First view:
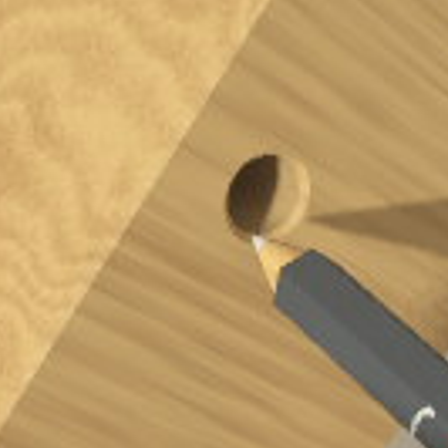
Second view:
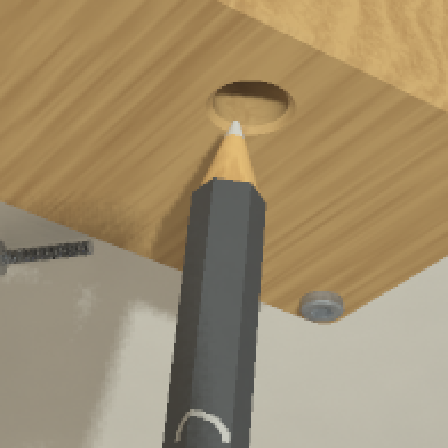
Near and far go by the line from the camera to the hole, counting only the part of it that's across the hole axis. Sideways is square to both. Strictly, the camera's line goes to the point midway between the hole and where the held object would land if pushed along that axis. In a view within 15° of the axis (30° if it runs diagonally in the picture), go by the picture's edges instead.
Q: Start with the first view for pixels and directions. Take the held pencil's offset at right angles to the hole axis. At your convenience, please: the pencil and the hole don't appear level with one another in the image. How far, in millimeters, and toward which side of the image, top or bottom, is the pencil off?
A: Toward the bottom, 3.7 mm
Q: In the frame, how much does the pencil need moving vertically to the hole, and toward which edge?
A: 3.7 mm, toward the top edge
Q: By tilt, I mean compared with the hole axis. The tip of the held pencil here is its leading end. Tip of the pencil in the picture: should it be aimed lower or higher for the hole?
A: lower
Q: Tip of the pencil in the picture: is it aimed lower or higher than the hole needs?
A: higher
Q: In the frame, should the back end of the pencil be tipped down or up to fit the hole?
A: up
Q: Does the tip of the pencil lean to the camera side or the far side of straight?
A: It leans to the camera side, by 3°.
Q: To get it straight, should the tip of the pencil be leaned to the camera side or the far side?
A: Lean it 3° to the far side.
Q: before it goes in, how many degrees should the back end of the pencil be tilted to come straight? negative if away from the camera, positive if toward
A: +3°
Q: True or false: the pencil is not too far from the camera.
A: True
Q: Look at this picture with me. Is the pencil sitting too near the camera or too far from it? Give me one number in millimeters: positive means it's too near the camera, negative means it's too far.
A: +2.0 mm
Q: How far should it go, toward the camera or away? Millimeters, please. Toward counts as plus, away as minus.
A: -2.0 mm
